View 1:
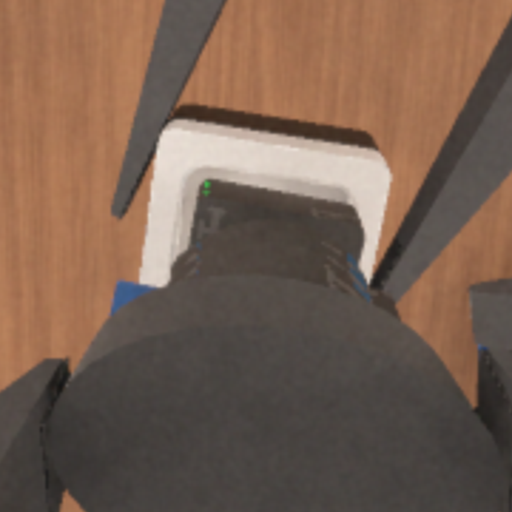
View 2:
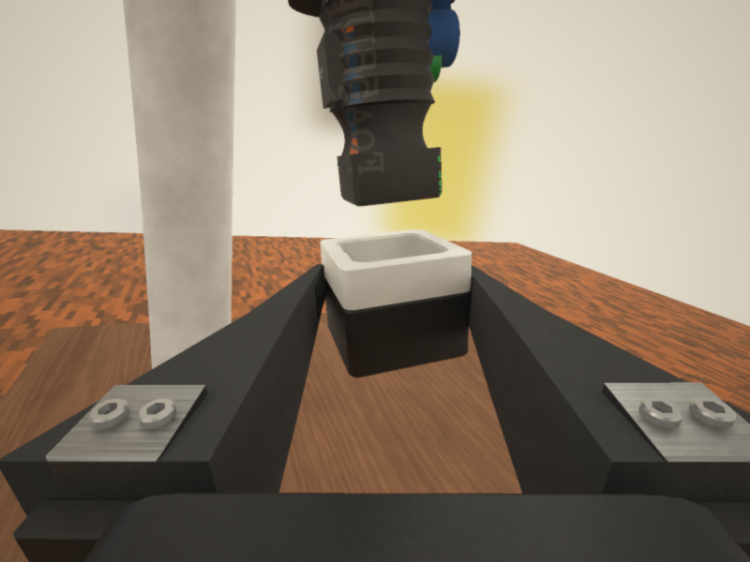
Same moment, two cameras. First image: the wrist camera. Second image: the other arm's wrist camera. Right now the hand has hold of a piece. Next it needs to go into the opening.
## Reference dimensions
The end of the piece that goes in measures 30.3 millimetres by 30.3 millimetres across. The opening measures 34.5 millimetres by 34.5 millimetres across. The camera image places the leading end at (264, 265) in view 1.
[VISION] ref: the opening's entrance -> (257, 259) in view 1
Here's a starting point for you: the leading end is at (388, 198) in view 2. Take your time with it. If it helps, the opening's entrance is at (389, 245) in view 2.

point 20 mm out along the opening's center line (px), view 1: (256, 286)
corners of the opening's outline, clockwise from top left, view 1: (187, 164), (356, 190), (324, 350), (164, 324)
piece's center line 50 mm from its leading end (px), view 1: (270, 362)
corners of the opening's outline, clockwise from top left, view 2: (336, 241), (413, 232), (450, 250), (357, 262)
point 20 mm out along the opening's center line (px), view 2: (387, 193)
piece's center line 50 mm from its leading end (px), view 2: (377, 41)
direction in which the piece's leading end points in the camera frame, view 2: [0.08, 0.95, 0.31]
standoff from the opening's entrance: 18.7 mm
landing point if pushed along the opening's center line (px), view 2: (390, 248)
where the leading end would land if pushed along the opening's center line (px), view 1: (265, 242)
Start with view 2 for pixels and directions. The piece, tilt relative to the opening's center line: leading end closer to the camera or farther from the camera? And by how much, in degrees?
closer, 1 degree
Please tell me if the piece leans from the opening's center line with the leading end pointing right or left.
right
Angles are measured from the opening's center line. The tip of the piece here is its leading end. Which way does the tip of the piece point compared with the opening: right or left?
Right
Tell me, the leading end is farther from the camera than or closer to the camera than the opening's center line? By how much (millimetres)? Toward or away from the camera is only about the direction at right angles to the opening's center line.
closer, 4.0 mm
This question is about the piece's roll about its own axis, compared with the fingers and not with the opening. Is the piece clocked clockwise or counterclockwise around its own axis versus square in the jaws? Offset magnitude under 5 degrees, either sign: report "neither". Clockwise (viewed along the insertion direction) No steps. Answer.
clockwise
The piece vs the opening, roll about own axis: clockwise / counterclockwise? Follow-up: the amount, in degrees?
clockwise, 2 degrees
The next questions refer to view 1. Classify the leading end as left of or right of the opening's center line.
right
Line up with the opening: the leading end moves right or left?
left
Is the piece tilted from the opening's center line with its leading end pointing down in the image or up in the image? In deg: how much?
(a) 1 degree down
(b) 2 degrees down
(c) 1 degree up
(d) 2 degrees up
d
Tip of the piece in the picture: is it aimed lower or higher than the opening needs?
higher
